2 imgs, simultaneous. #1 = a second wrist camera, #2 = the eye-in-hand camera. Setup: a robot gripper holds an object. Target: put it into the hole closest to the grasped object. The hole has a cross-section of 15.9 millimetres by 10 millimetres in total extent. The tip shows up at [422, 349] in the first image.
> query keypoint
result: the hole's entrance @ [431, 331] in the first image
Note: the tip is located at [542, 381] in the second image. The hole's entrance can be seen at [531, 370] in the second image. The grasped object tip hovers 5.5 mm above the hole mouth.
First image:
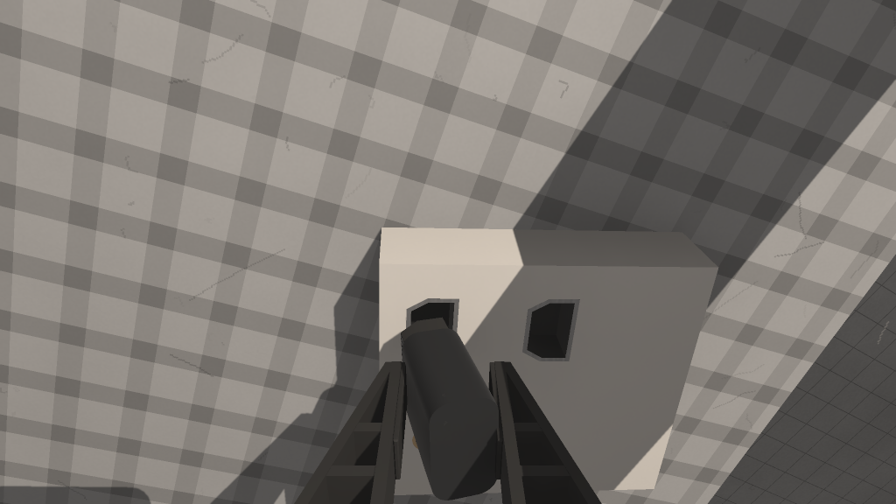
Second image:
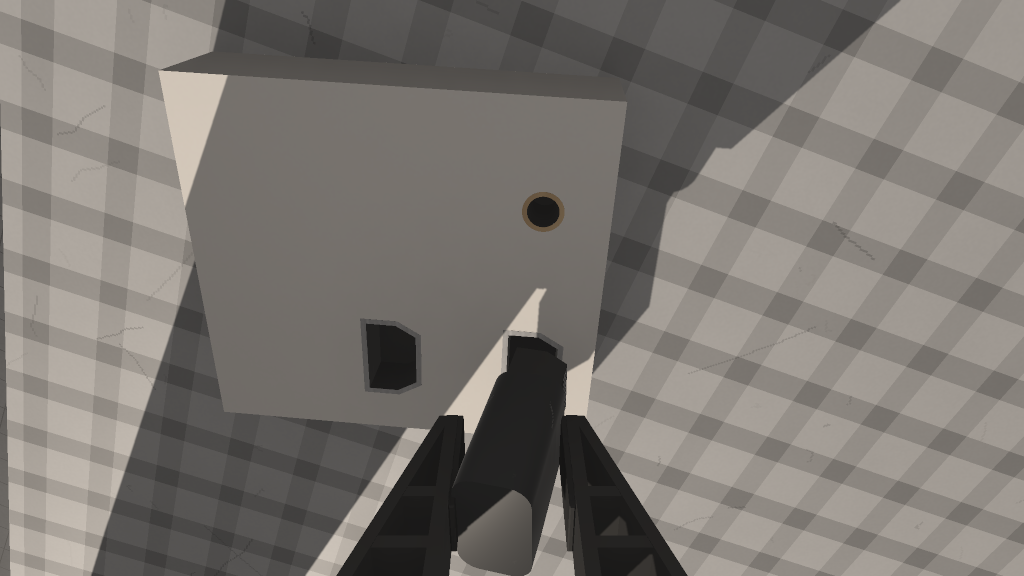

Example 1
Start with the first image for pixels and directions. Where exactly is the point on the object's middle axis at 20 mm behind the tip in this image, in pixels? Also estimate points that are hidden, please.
[443, 400]

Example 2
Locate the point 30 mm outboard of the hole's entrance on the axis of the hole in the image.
[439, 419]

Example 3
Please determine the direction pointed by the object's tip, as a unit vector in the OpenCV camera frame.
[-0.25, -0.35, 0.90]

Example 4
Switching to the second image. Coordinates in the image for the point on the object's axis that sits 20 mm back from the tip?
[517, 456]

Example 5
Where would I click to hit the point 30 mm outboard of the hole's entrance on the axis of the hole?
[522, 475]

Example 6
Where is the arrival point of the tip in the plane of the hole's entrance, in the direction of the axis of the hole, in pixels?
[543, 365]

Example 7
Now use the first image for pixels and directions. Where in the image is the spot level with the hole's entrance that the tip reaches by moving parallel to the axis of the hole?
[421, 336]

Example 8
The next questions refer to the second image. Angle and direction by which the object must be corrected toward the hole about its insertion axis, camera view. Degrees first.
3.1° clockwise

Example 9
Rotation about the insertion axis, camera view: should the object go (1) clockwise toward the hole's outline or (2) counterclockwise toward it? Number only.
1

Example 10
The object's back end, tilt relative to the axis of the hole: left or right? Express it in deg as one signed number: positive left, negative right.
10.2

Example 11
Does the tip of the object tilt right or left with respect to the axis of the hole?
Right

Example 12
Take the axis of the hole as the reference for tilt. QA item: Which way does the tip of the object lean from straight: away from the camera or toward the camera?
The tip leans 5.9° toward the camera.

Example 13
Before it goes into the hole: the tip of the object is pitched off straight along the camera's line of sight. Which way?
Toward the lens

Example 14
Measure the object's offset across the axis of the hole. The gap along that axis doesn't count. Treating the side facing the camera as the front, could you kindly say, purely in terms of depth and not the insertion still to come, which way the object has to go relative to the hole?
Toward the back

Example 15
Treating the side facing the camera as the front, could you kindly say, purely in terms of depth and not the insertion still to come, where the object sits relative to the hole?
In front of it

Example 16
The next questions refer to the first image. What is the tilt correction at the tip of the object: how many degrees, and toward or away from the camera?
5.0° toward the camera

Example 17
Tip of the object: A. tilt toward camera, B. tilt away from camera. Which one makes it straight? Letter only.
A
